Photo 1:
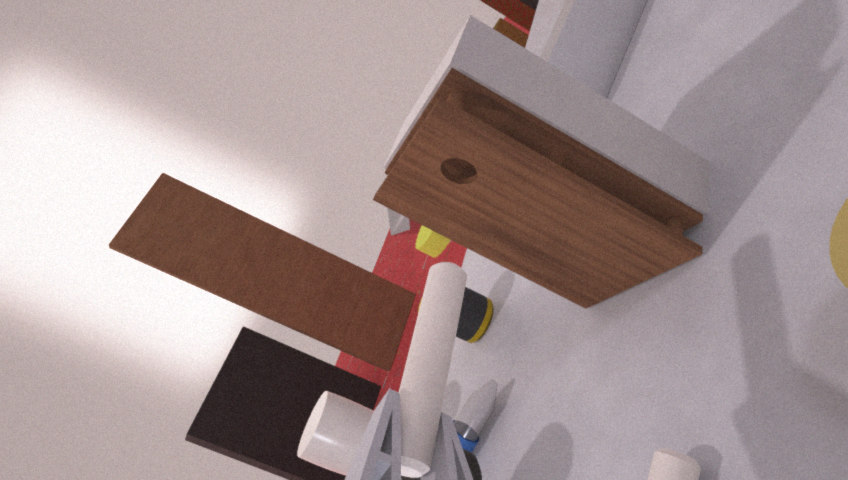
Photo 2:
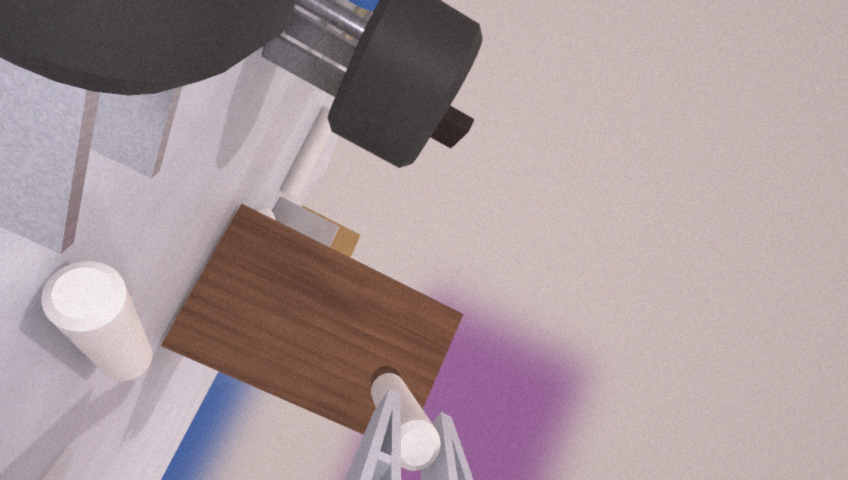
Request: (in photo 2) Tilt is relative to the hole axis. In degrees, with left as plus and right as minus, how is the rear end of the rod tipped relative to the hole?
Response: +5°
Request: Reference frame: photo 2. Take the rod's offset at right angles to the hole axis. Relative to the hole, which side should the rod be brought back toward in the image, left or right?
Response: Right
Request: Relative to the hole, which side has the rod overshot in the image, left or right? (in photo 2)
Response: Left
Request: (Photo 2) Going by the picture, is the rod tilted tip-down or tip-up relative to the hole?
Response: tip-up
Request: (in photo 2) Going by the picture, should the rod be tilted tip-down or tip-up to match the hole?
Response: tip-down
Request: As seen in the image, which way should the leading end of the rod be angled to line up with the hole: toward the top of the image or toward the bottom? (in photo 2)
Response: bottom
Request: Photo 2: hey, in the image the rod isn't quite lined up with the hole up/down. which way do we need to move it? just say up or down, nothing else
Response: down
